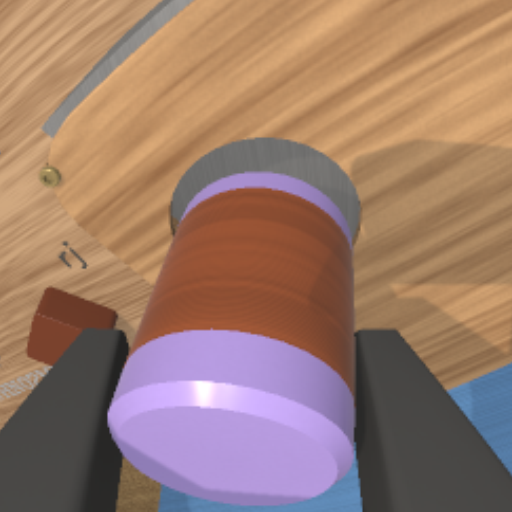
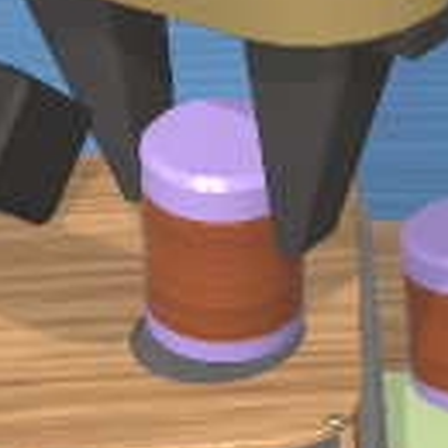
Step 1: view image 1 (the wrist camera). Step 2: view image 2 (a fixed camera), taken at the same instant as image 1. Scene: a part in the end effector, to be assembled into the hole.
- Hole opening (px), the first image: (265, 224)
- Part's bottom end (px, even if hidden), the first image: (265, 241)
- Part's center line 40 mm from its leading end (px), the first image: (233, 420)
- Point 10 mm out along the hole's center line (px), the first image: (265, 258)
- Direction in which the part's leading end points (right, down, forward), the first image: [0.14, -0.69, 0.71]
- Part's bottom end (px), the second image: (224, 320)
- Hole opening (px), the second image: (217, 333)
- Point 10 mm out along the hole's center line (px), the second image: (213, 294)
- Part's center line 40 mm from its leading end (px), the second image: (222, 165)
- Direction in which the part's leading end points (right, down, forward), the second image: [0.00, 0.80, 0.60]
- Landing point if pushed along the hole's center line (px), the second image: (225, 327)
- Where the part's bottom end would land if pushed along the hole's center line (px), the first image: (265, 235)
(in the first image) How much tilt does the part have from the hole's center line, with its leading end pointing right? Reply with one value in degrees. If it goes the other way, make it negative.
6
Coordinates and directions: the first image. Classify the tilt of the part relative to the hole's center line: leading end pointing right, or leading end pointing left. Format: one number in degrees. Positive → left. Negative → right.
-6
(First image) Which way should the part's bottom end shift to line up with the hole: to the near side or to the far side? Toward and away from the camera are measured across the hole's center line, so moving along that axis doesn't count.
Near side
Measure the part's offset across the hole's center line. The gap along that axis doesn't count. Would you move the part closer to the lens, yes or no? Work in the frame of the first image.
Yes
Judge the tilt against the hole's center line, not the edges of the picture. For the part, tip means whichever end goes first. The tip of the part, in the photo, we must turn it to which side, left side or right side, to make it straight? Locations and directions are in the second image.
right
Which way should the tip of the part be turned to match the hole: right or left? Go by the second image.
Right
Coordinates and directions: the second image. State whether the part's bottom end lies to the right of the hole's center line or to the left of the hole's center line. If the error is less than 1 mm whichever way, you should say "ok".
Right
